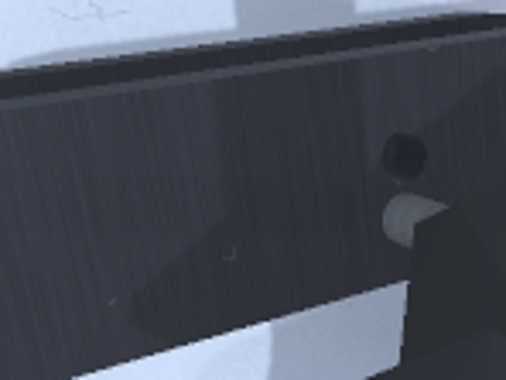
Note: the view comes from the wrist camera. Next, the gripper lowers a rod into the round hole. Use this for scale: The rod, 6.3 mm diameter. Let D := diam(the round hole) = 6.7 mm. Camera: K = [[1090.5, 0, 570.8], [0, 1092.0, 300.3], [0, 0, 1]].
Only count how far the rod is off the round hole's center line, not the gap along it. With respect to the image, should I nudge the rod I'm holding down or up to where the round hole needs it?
up

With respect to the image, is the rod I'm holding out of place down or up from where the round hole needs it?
down

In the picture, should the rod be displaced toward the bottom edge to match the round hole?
No
